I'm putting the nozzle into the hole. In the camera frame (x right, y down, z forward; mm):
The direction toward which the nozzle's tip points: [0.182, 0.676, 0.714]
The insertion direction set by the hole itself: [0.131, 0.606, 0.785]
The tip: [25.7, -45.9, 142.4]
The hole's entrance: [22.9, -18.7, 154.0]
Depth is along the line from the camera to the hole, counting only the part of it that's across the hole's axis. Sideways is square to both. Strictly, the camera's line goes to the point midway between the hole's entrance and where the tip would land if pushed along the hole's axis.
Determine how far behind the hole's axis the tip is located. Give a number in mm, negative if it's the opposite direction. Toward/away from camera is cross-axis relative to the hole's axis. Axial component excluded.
+15.0
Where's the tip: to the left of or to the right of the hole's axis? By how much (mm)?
4.7 mm right
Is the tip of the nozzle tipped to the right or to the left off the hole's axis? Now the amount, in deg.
4° right
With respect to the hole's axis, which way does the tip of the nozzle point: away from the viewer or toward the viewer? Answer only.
toward
